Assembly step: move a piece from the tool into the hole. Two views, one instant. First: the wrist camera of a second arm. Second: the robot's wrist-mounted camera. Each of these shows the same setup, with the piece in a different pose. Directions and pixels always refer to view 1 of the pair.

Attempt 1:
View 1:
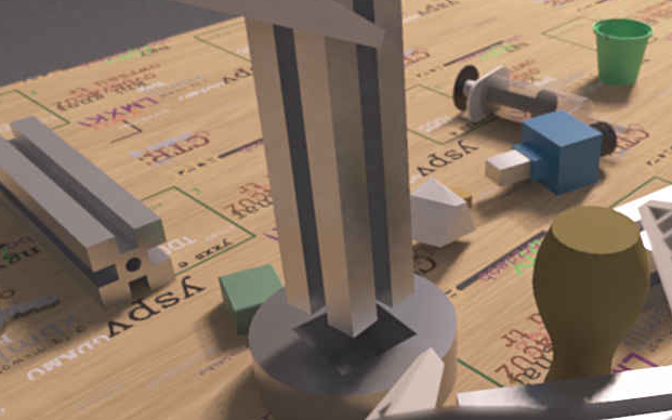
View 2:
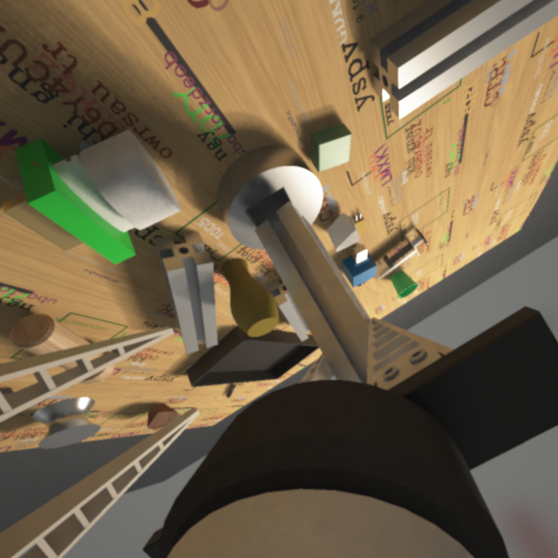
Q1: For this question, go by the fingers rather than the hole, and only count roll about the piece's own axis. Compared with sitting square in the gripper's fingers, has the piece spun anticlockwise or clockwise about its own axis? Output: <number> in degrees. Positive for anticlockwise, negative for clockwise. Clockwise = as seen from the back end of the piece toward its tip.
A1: 0
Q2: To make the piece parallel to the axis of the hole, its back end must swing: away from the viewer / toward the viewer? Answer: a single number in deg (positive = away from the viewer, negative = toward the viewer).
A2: 0
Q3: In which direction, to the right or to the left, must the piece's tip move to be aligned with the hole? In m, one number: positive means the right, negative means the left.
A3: 0.000
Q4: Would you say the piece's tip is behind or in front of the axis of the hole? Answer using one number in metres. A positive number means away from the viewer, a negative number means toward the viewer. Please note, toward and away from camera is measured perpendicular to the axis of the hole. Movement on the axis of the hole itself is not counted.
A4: 0.002
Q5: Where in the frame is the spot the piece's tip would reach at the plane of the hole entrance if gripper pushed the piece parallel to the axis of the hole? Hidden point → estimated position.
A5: (354, 327)

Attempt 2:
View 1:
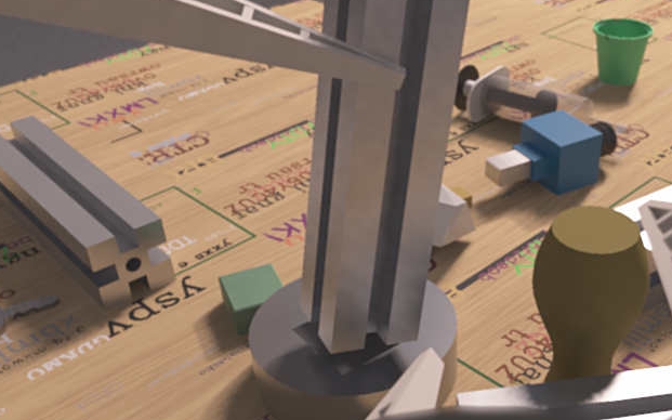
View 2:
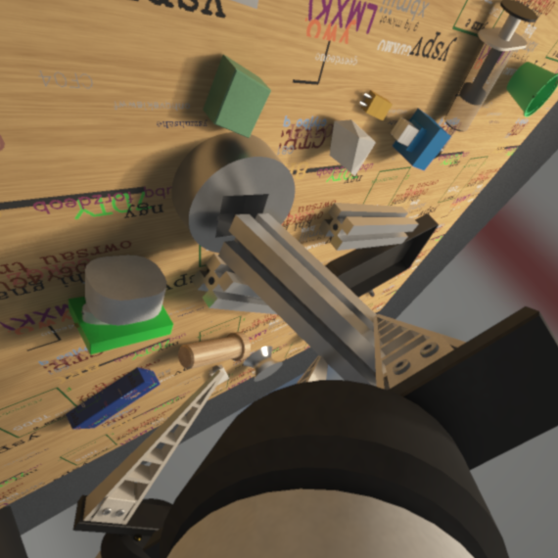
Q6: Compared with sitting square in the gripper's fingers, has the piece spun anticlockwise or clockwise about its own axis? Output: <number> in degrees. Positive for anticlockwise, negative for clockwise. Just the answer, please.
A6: 22
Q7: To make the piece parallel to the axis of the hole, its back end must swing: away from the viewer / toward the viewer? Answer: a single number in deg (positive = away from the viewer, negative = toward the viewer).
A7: -7
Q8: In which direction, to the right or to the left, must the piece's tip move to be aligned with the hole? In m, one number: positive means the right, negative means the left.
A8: -0.001
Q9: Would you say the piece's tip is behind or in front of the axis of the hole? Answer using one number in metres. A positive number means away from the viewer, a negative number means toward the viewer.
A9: -0.007
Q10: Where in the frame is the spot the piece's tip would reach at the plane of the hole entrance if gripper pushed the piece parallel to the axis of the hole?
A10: (359, 343)
